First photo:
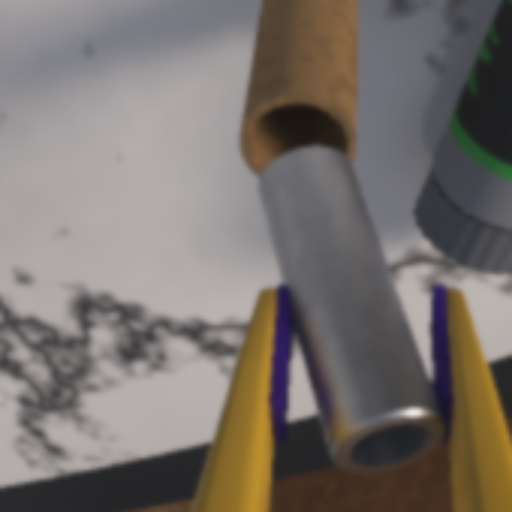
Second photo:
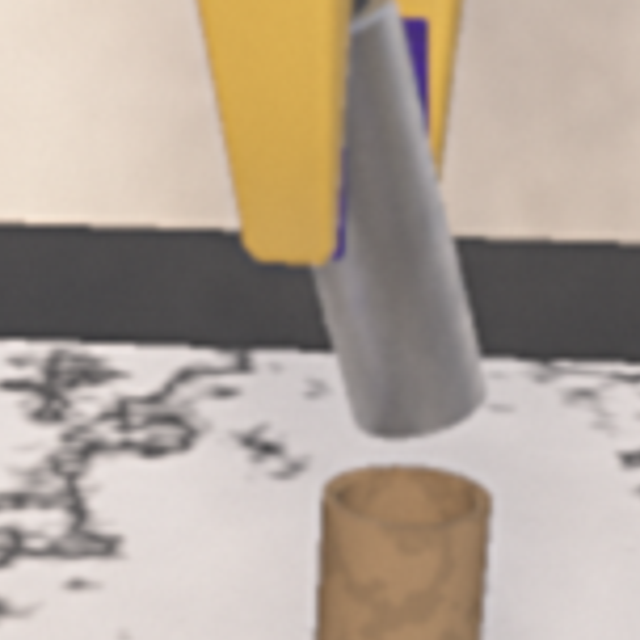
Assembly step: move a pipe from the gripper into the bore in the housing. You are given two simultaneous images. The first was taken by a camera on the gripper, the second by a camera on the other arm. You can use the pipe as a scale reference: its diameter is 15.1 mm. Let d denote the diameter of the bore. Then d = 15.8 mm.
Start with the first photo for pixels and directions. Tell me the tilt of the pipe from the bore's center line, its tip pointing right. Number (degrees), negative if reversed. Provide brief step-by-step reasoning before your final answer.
Tip at (306, 181)
30 mm back along its center line: (354, 336)
If it were straight, that would be at (296, 315)
The difference has a component of 60.0 px right
At about 7.55 px/mm, that's 60.0 / 7.55 = 7.9 mm
Its back end leans asin(7.9 / 30) = 15° that way, so its tip points left
Final answer: -15
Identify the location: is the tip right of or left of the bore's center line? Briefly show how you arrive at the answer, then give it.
Tip at (306, 181), bore at (297, 145)
Gap along the axis ≈ 12.3 mm
Pushed straight in, it lands at (309, 136)
Its miss has a component of 10.7 px right
Scale that way ≈ 6.16 px/mm
Offset = 10.7 / 6.16 = 1.7 mm
Final answer: right
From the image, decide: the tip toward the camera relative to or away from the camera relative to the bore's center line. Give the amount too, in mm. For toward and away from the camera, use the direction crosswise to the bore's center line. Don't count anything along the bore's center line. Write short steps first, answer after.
The first photo: tip at (306, 181), bore at (297, 145)
The second photo: tip at (419, 403), bore at (406, 495)
Let g be the gap along the axis, d the offset away from the first photo's camera, and s the offset to the right in the first photo
s ≈ 1.7 mm
In the first photo it looks 5.6 mm out along the axis: 0.58 g + 0.82 d - 0.01 s = 5.6
In the second photo it looks 10.4 mm out along the axis: 0.92 g + 0.18 d - 0.34 s = 10.4
Solving: g = 12.3 mm, d = -1.8 mm
Final answer: toward, 1.8 mm
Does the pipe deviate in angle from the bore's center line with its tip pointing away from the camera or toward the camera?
toward
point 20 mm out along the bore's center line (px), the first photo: (291, 221)
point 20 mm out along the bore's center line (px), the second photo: (416, 331)
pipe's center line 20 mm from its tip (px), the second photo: (380, 247)
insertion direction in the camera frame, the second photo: [0.03, 0.92, 0.39]
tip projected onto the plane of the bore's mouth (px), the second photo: (412, 504)
